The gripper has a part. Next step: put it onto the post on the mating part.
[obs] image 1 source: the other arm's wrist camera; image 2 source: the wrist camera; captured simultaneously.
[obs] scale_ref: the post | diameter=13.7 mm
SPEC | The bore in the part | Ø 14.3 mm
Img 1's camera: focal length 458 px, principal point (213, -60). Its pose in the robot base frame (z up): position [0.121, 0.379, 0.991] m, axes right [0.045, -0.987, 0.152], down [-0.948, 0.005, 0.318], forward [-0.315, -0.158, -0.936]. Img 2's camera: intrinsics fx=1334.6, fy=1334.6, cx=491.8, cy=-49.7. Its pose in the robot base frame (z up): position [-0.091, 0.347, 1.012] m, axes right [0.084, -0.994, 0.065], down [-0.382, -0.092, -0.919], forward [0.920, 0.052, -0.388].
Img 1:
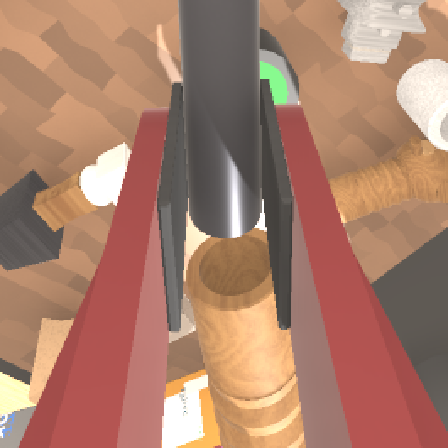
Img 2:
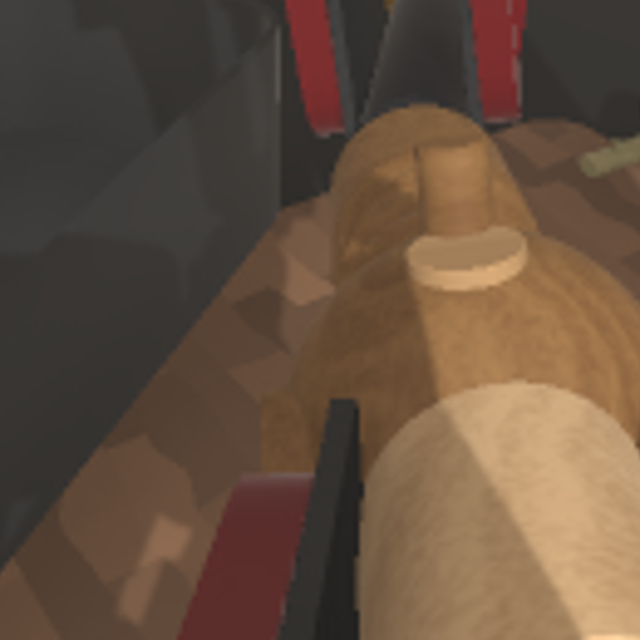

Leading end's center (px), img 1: (235, 262)
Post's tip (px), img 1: (225, 207)
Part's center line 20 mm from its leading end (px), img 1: (255, 355)
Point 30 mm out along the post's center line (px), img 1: (229, 333)
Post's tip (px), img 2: (413, 149)
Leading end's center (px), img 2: (419, 191)
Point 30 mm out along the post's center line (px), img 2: (391, 279)
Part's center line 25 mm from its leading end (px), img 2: (442, 278)
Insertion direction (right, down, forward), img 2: [0.01, -0.28, 0.96]
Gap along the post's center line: 12.2 mm
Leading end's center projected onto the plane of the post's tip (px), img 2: (426, 145)
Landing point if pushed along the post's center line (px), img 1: (234, 209)
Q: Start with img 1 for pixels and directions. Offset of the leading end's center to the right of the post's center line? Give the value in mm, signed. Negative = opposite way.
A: 1.7
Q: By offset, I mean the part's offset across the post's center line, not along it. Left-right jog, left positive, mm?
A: 1.7 mm
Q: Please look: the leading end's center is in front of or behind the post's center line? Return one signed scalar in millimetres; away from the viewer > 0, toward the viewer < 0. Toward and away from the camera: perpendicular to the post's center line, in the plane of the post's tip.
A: -0.5
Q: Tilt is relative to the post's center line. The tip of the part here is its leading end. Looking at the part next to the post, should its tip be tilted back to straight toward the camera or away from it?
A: Its tip should be tilted back toward the camera.
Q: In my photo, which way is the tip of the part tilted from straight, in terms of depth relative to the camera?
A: Away from the camera
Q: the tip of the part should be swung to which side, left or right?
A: right
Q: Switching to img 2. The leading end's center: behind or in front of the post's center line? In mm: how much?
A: 0.9 mm in front
